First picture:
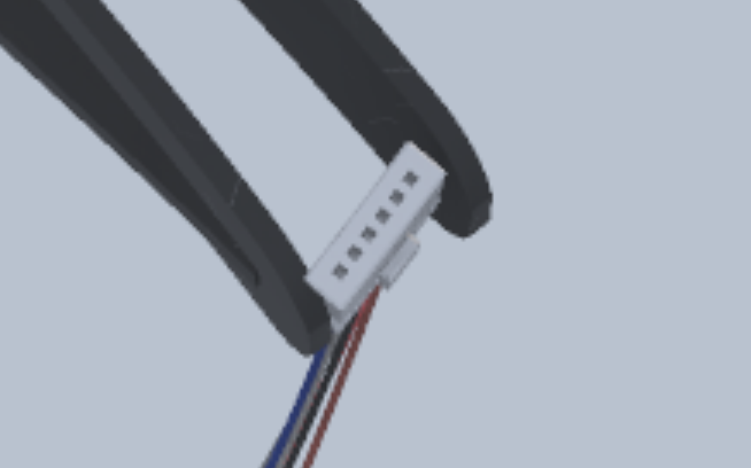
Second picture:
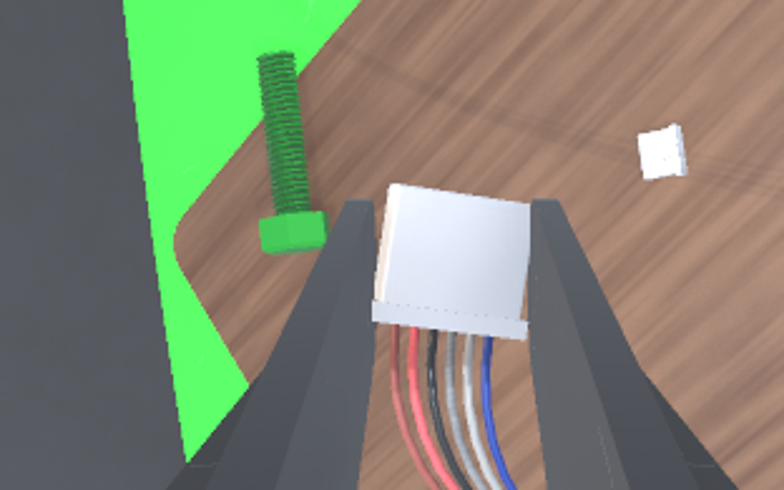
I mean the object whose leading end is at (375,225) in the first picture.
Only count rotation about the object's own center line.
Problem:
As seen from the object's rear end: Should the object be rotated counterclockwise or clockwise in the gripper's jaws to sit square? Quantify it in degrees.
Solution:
15° counterclockwise
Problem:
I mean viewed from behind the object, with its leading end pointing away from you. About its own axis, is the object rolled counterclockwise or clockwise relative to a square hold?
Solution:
clockwise
